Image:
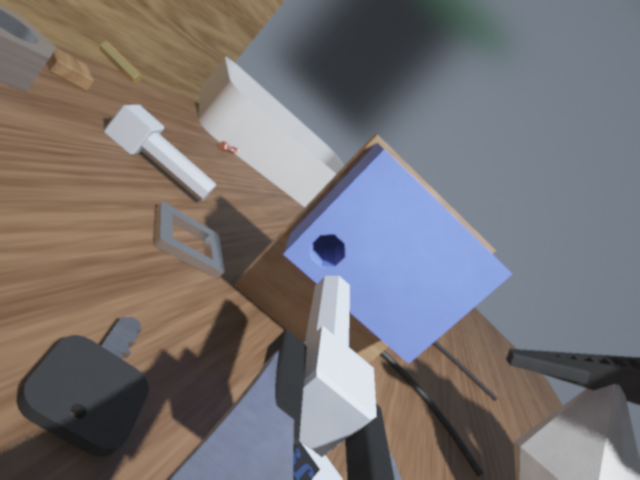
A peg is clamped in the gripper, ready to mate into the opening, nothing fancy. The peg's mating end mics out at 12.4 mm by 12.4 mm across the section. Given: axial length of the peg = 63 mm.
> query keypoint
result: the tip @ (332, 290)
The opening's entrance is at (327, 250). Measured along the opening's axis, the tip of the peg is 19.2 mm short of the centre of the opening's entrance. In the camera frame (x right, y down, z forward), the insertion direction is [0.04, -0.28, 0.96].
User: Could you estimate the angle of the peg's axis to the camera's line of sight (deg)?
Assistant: 28°
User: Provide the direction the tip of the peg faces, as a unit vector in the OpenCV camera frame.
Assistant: [0.08, -0.34, 0.94]
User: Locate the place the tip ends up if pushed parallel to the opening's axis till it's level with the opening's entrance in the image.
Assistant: (332, 271)
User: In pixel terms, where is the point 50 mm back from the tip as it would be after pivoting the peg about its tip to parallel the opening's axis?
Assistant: (330, 370)
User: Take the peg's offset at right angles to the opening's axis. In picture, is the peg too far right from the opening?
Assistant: Yes
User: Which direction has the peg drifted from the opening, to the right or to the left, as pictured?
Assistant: It has drifted to the right.
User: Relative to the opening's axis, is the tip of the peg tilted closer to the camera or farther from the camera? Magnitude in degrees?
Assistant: Closer, 4°
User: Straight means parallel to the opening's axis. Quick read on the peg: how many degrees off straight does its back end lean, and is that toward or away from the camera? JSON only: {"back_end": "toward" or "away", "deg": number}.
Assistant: {"back_end": "away", "deg": 4}
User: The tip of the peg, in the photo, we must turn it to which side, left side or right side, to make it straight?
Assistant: left
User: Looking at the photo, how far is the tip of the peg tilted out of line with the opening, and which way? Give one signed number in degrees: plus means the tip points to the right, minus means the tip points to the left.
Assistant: 2°
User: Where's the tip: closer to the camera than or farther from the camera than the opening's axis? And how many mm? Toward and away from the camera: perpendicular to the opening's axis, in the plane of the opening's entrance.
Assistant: Farther, 8.8 mm
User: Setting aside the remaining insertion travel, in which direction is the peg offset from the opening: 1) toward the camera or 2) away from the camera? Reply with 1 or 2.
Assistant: 2
